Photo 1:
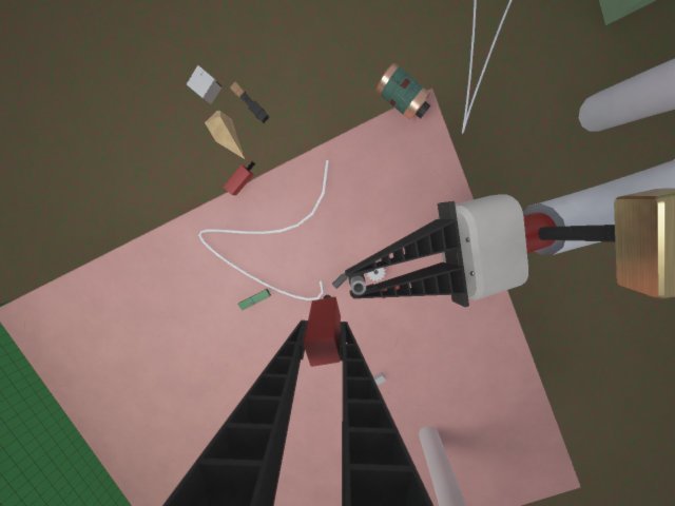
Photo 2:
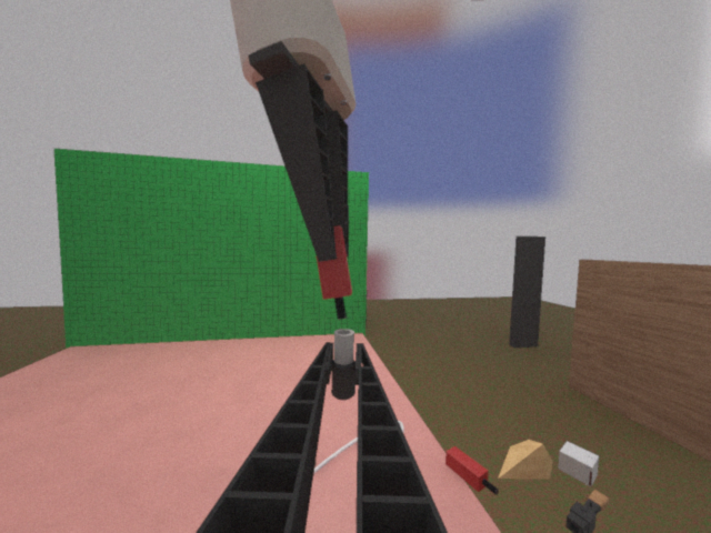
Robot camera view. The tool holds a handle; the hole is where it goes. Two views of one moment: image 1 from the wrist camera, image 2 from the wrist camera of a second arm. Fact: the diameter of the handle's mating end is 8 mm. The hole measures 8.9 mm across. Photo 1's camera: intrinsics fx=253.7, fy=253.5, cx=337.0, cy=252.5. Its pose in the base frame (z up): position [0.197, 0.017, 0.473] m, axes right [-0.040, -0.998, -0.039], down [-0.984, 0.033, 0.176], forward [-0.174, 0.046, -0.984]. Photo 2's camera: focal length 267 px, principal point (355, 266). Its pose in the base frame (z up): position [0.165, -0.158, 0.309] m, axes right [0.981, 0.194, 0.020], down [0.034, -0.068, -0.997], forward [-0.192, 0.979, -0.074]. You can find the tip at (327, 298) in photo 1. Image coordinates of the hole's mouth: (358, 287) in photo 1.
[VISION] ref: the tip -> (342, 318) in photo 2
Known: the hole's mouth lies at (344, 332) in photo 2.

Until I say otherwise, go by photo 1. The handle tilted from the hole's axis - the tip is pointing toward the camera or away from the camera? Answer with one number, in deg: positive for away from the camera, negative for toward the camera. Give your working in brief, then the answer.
Tip at (327, 298)
50 mm back along its center line: (323, 333)
If it were straight, that would be at (323, 322)
The difference has a component of 11.7 px away from the camera
At about 1.3 px/mm, that's 11.7 / 1.3 = 9.0 mm
Its tail end leans asin(9.0 / 50) = 10° that way, so its tip points toward the camera
Answer: -10
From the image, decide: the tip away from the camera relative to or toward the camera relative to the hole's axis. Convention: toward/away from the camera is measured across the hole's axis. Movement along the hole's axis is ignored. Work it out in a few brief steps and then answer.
Photo 1: tip at (327, 298), hole at (358, 287)
Photo 2: tip at (342, 318), hole at (344, 332)
Let g be the gap along the axis, d the offset away from photo 1's camera, and s the offset to the right in photo 1
s ≈ -28.1 mm
In photo 1 it looks 3.9 mm out along the axis: 0.31 g + 0.93 d + 0.19 s = 3.9
In photo 2 it looks 10.5 mm out along the axis: 0.94 g + 0.09 d - 0.32 s = 10.5
Solving: g = 0.7 mm, d = 9.7 mm
Answer: Away
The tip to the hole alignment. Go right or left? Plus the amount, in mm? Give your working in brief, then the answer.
Tip at (327, 298), hole at (358, 287)
Gap along the axis ≈ 0.8 mm
Pushed straight in, it lands at (327, 297)
Its miss has a component of 31.0 px left
Scale that way ≈ 1.1 px/mm
Offset = 31.0 / 1.1 = 28.2 mm
Answer: Right, 28.2 mm
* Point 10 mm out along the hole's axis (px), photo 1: (359, 291)
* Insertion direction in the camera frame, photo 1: [0.02, -0.17, 0.98]
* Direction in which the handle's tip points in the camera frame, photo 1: [0.02, -0.35, 0.94]
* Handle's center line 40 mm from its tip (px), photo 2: (333, 266)
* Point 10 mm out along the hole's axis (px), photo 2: (344, 317)
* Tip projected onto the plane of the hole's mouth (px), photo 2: (342, 319)
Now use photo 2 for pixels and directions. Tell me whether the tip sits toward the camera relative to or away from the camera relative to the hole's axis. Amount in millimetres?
Away, 29.6 mm
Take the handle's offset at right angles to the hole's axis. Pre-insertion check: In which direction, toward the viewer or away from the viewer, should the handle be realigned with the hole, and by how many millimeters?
Toward the viewer, 29.6 mm
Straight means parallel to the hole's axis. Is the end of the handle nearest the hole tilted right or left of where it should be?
right
